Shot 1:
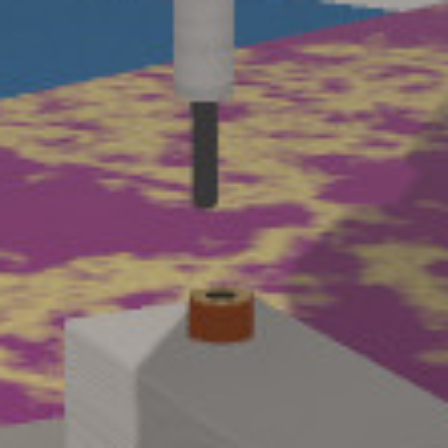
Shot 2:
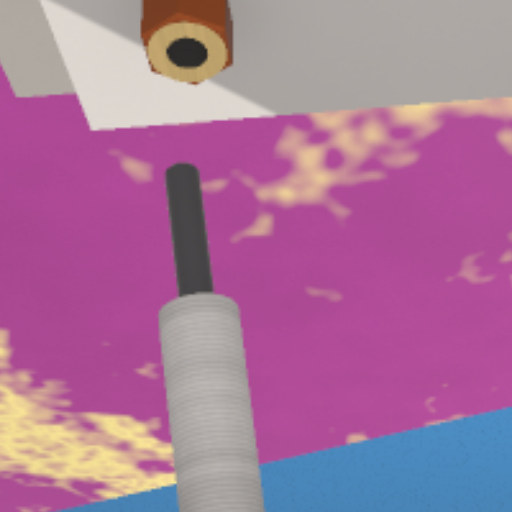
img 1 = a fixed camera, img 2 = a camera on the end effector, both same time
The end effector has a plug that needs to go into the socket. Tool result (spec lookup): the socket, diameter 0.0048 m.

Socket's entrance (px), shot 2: (187, 53)
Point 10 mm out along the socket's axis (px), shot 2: (185, 126)
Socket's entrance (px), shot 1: (221, 295)

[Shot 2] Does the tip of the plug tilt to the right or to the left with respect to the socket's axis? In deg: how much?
7 deg left

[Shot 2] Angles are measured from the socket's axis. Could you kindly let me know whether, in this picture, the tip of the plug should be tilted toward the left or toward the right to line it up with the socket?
The tip should be tilted toward the right.
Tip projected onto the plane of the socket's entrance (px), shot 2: (184, 69)
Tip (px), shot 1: (204, 206)

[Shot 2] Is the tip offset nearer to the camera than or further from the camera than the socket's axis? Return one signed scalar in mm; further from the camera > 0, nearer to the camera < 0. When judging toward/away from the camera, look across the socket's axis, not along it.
2.6

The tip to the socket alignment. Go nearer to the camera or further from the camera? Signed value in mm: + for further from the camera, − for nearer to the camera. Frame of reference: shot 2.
-2.6
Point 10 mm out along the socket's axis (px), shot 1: (221, 230)
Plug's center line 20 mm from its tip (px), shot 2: (200, 330)

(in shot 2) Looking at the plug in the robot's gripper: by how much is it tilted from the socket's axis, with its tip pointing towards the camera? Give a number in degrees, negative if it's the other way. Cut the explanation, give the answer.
3

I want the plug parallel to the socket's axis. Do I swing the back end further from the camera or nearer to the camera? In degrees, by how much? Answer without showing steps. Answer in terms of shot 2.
3 deg nearer
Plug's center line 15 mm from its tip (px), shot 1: (204, 111)
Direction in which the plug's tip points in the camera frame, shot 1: [0.00, 0.95, 0.31]
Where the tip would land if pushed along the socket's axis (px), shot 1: (203, 296)
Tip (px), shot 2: (181, 169)
